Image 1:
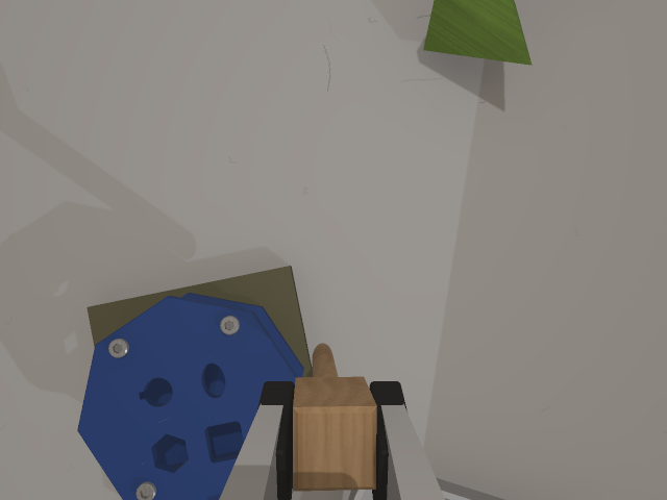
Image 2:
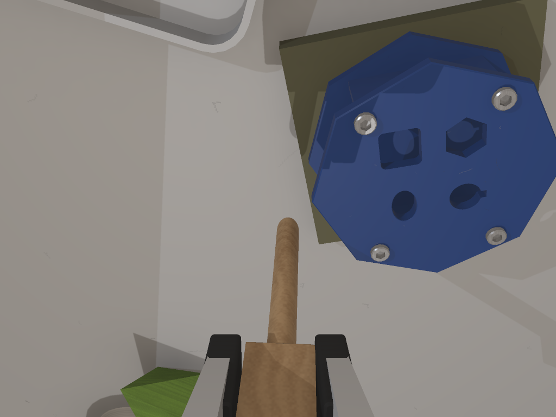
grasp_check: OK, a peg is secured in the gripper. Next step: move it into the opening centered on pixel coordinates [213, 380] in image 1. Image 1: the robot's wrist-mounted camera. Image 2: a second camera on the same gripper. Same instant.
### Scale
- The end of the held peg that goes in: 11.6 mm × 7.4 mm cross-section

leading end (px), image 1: (322, 359)
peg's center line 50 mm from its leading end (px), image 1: (328, 403)
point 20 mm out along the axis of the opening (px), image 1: (199, 394)
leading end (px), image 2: (287, 231)
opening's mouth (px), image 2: (404, 206)
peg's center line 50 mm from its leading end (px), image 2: (281, 346)
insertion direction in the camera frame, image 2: [0.01, -0.58, 0.82]
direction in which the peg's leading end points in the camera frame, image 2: [0.05, -0.54, 0.84]
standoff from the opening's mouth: 3.8 mm
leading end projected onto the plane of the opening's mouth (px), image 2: (287, 224)
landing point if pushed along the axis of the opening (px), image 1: (322, 357)

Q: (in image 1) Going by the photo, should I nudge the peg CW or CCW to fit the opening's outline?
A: Nudge it 11.6° CCW.

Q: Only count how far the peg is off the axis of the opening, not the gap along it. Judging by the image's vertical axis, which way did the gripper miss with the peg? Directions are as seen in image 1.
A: Up

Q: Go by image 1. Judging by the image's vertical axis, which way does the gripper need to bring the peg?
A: Down

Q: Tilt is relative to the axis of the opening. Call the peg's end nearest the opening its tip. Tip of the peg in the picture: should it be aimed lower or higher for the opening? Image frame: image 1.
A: lower

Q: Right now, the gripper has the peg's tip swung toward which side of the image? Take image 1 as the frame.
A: Left

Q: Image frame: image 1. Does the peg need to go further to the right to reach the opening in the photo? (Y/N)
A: N

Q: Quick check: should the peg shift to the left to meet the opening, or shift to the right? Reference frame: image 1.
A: It should shift to the left.
